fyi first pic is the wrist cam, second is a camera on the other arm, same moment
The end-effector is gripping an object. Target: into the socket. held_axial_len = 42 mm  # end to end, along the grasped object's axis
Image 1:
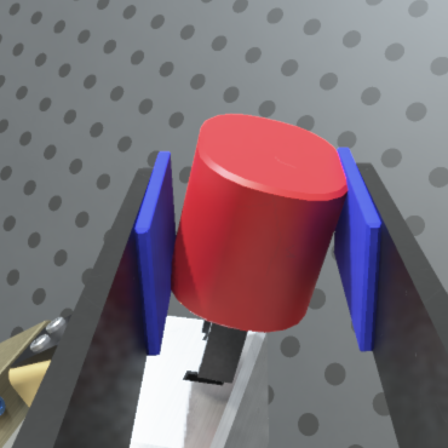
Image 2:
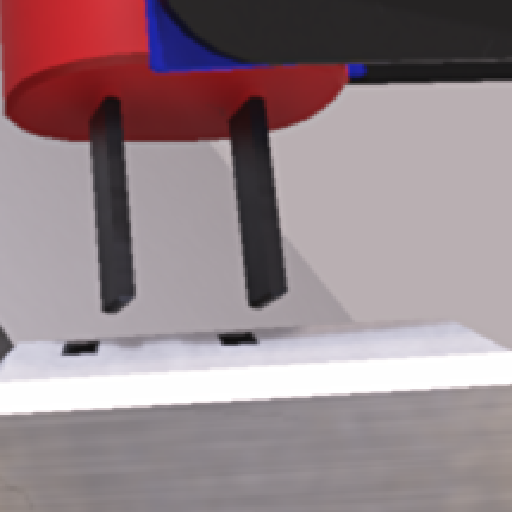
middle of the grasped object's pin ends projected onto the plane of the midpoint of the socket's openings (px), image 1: (216, 367)
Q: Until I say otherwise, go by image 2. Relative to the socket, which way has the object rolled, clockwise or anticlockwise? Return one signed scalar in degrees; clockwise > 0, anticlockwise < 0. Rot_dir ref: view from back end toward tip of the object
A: -14
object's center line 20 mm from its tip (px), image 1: (241, 266)
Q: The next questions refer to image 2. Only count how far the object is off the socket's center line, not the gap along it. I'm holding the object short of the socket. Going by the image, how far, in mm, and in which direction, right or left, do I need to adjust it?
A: 3.0 mm, left
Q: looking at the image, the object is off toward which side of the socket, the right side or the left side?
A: the right side
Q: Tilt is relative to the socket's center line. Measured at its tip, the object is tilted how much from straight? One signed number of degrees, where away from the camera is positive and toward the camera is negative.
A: -15°
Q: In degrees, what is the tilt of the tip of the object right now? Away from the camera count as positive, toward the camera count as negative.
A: -15°
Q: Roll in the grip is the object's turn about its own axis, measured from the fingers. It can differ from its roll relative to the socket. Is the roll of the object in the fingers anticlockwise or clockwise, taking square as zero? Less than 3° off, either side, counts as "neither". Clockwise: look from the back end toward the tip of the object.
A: neither
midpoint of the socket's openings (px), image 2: (159, 343)
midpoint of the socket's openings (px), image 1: (214, 357)
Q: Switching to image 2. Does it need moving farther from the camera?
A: No.
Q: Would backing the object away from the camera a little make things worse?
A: Yes
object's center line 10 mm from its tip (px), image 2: (183, 186)
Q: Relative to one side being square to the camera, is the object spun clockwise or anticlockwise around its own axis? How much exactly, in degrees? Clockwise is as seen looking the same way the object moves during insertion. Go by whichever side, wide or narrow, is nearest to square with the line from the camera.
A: anticlockwise, 16°
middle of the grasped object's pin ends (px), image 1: (215, 355)
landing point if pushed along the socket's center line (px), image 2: (196, 339)
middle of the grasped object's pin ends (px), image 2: (194, 305)
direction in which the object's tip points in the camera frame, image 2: [0.07, 0.91, -0.40]
